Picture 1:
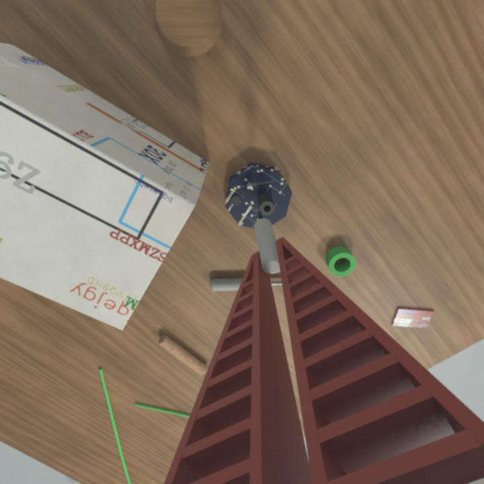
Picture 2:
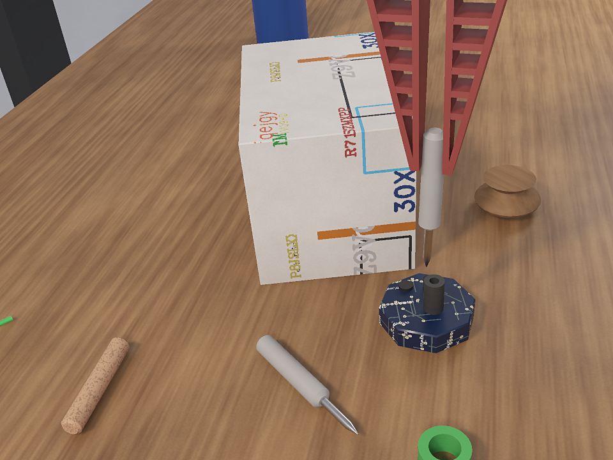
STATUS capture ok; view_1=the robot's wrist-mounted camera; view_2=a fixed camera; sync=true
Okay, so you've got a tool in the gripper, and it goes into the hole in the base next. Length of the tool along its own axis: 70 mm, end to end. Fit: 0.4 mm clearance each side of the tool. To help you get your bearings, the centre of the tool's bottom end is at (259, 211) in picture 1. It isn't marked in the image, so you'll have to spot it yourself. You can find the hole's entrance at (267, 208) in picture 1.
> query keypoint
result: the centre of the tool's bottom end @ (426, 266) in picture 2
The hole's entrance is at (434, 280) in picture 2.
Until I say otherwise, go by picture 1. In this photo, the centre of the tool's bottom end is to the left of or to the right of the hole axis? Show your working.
Tip at (259, 211), hole at (267, 208)
Gap along the axis ≈ 5.1 mm
Pushed straight in, it lands at (258, 208)
Its miss has a component of 8.3 px to the left
Scale that way ≈ 1.6 px/mm
Offset = 8.3 / 1.6 = 5.2 mm
Answer: Left

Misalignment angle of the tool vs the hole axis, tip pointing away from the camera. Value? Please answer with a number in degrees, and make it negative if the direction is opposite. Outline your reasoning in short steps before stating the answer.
If it were straight, the tool would be seen about 21° from end-on
It's seen about 20° from end-on
Its back end leans 21 - 20 = 1° nearer to the camera, so its tip points further from the camera
Answer: 1

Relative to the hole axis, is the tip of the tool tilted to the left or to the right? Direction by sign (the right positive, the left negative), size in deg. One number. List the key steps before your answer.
Tip at (259, 211)
50 mm back along its center line: (268, 246)
If it were straight, that would be at (265, 248)
The difference has a component of 3.0 px to the right
At about 2.09 px/mm, that's 3.0 / 2.09 = 1.4 mm
Its back end leans asin(1.4 / 50) = 2° that way, so its tip points to the left
Answer: -2
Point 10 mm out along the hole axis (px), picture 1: (268, 214)
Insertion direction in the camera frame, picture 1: [-0.01, -0.43, 0.90]
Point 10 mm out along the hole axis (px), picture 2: (434, 263)
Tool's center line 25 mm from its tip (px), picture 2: (429, 222)
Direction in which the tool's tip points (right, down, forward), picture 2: [0.05, 0.81, 0.59]
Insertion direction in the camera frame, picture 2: [0.08, 0.81, 0.58]
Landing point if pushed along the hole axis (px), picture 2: (426, 275)

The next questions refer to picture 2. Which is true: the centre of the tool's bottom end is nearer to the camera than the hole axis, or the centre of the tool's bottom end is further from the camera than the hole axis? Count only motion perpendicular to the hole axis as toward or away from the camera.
Further

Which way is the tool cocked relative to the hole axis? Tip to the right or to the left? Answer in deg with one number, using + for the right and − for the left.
-2

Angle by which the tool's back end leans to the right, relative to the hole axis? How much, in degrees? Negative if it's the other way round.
2
